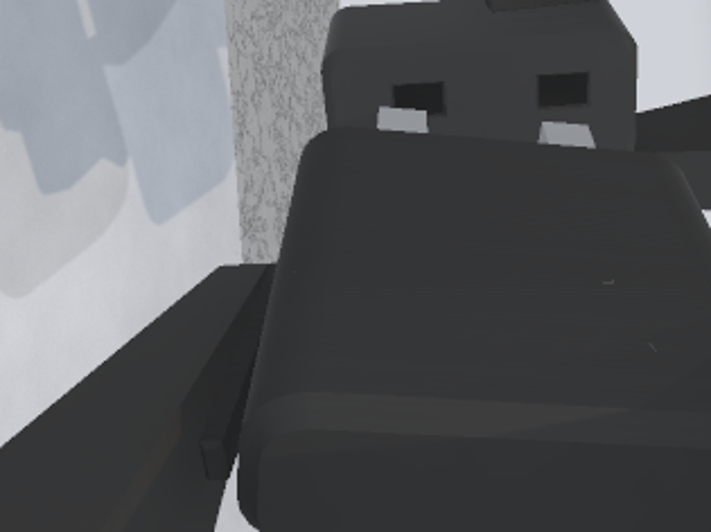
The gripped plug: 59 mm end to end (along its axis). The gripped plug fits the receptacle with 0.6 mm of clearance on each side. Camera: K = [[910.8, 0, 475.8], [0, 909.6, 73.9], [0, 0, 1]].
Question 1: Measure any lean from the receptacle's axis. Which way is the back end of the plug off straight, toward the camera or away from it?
Away from the camera, by 2.4°.
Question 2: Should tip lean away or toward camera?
away
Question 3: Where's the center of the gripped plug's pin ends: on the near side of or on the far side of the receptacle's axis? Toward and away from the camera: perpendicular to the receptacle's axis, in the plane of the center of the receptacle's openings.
near side
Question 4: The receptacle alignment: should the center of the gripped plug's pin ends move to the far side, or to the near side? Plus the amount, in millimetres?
far side, 2.4 mm
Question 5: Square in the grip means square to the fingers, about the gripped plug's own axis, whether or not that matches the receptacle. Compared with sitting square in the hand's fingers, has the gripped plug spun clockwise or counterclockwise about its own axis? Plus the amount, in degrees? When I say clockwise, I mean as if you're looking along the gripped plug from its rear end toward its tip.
clockwise, 10.0 degrees
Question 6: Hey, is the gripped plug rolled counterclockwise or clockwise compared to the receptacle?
clockwise
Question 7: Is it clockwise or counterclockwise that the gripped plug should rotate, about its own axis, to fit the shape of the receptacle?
counterclockwise
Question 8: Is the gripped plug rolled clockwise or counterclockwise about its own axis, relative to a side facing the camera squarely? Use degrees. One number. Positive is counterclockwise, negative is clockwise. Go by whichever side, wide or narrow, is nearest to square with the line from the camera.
-14.9
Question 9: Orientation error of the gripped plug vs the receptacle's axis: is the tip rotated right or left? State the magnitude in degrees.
right, 1.5 degrees
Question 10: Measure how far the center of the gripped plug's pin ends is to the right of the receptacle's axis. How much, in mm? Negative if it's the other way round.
-2.1
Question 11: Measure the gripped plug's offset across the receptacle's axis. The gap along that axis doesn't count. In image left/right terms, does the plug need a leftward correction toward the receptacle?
No
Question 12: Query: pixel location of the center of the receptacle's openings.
(491,96)
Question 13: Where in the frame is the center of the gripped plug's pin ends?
(482,127)
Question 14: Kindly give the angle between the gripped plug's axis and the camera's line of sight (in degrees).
29.3 degrees
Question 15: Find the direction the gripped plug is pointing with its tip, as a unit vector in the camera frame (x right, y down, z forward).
[-0.06, -0.43, 0.90]
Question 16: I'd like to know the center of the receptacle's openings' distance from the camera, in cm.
13.8 cm
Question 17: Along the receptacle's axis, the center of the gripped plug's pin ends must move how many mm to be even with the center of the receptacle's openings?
14.3 mm
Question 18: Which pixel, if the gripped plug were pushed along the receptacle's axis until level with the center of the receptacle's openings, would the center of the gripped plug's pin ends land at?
(474,85)
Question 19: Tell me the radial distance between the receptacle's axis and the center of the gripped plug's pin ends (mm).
3.2 mm
